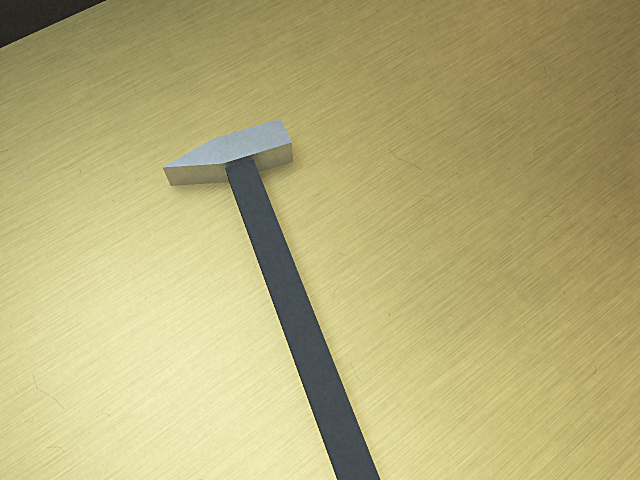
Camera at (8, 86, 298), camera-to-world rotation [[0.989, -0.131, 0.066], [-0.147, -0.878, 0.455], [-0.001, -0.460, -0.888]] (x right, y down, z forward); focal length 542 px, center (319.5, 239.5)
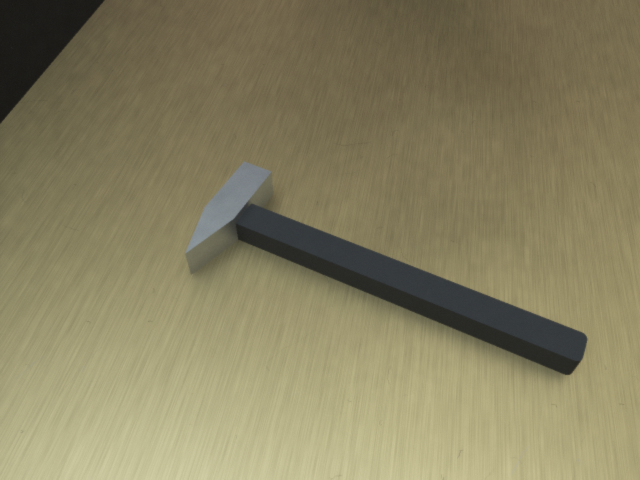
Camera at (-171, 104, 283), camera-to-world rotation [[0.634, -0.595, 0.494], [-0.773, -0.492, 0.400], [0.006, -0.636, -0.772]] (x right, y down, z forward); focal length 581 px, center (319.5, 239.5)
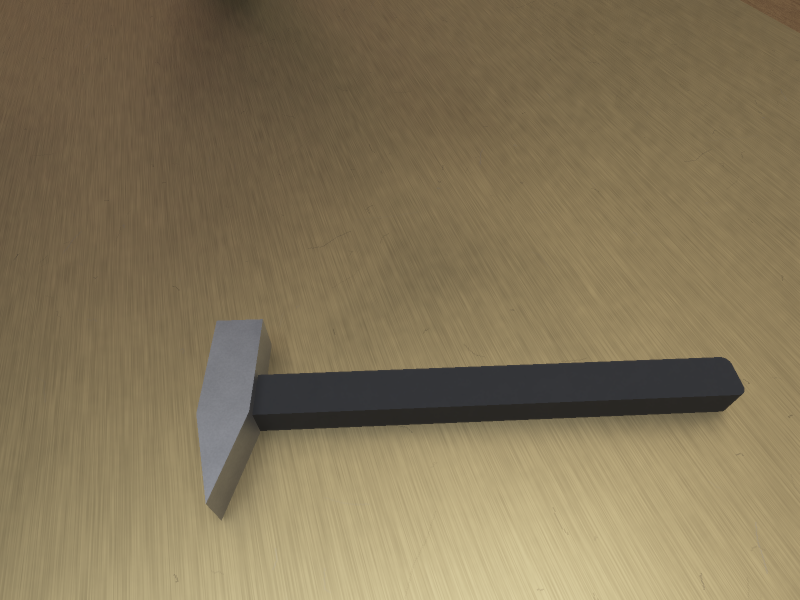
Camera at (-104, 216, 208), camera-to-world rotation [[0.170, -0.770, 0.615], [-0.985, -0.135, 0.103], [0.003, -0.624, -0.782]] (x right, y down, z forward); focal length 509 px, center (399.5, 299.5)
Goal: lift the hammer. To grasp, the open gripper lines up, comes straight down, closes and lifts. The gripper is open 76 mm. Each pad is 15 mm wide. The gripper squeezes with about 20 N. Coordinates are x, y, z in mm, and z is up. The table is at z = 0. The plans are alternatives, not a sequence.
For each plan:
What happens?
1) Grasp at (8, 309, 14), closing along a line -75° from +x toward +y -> It's held firmly, and lifts cleanly.
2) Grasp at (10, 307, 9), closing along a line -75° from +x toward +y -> It's held firmly, and lifts cleanly.
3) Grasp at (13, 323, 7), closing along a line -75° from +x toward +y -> It's held firmly, and lifts cleanly.
